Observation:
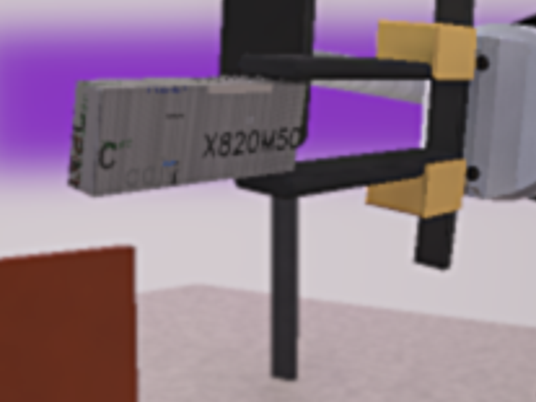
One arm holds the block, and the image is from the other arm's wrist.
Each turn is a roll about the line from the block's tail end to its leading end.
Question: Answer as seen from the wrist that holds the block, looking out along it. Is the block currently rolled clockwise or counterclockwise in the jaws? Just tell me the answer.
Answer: counterclockwise

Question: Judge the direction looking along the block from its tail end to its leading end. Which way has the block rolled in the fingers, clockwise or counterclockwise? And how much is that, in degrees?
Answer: 7° counterclockwise
